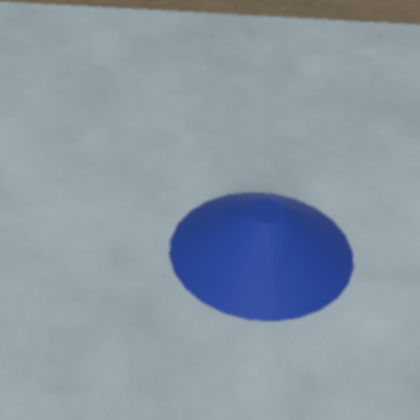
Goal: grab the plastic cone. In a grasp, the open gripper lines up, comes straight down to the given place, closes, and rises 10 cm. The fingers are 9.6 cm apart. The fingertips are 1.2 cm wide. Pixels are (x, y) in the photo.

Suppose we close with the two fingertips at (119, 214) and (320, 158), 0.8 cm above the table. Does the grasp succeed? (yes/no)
no
